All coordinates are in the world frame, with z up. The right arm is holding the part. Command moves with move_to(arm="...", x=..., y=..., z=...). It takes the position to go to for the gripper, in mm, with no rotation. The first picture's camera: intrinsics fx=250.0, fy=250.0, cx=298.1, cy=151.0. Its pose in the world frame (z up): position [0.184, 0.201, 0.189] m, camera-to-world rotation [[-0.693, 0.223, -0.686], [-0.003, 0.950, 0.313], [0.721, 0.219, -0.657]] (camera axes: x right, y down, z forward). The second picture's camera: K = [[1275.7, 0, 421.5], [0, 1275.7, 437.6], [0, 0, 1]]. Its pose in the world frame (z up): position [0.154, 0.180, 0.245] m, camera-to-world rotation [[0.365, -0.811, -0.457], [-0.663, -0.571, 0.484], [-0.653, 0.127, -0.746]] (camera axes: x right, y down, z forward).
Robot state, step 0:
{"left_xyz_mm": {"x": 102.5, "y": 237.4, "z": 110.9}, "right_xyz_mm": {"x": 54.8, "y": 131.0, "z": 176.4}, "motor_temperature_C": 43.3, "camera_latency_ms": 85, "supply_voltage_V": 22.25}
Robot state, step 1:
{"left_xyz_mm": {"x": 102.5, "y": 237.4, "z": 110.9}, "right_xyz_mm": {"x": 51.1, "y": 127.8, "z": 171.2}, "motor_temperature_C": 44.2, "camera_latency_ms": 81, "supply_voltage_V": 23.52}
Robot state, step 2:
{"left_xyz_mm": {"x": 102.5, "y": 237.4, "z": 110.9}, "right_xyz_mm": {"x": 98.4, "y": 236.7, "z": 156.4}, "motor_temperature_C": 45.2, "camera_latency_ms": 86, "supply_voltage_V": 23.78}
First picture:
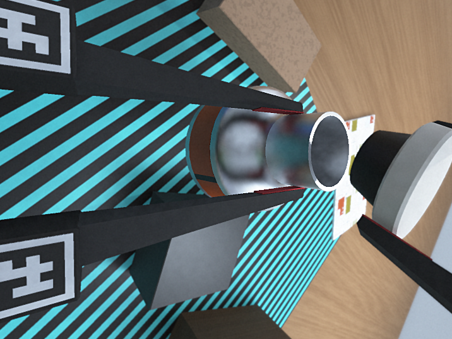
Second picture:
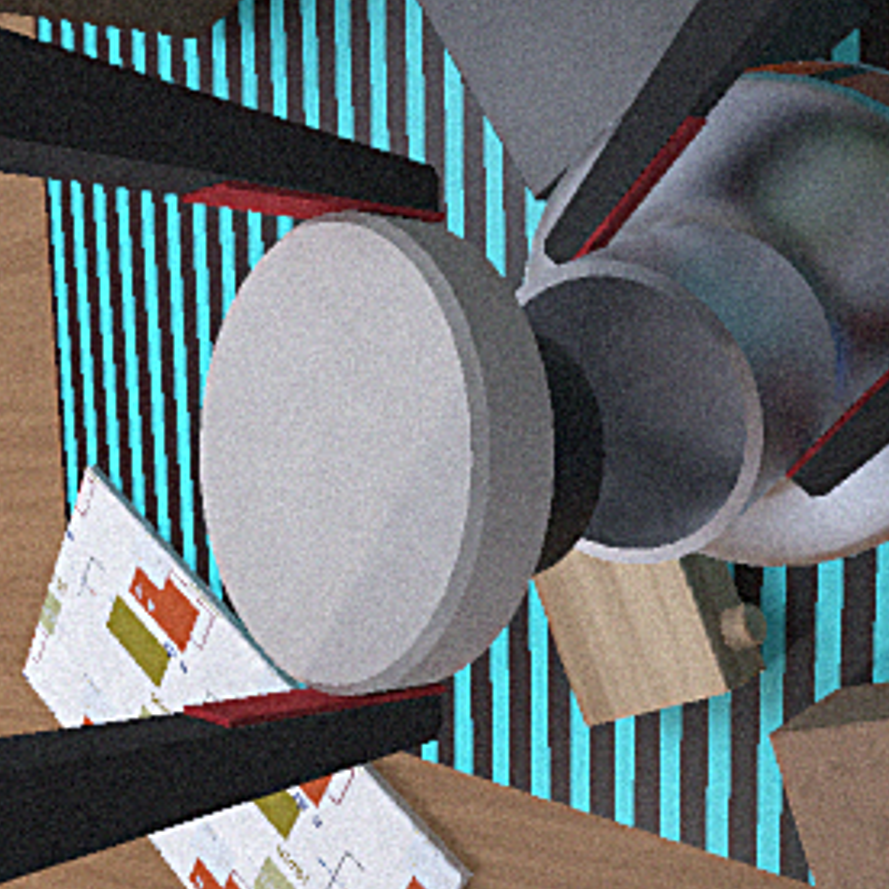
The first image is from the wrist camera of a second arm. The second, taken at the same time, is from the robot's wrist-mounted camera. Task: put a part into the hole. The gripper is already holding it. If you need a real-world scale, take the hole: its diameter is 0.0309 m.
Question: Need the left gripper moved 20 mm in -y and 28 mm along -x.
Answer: move_to(arm="left", x=74.5, y=217.4, z=110.9)

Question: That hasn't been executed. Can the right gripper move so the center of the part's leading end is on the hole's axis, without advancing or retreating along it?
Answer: move_to(arm="right", x=98.9, y=234.1, z=156.0)
